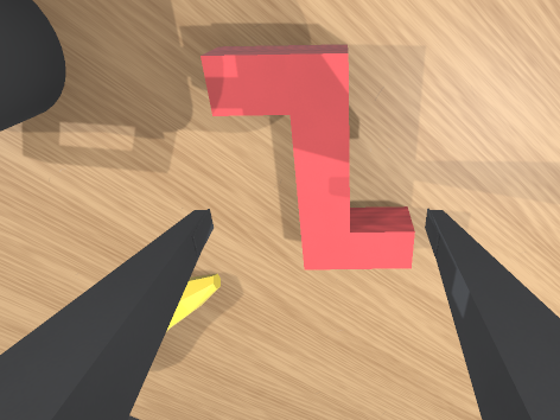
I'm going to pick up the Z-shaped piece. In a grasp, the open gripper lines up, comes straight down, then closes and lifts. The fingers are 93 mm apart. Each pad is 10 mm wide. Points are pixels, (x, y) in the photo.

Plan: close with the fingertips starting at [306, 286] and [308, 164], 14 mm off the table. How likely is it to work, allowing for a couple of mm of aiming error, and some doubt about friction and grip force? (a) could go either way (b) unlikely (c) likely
b
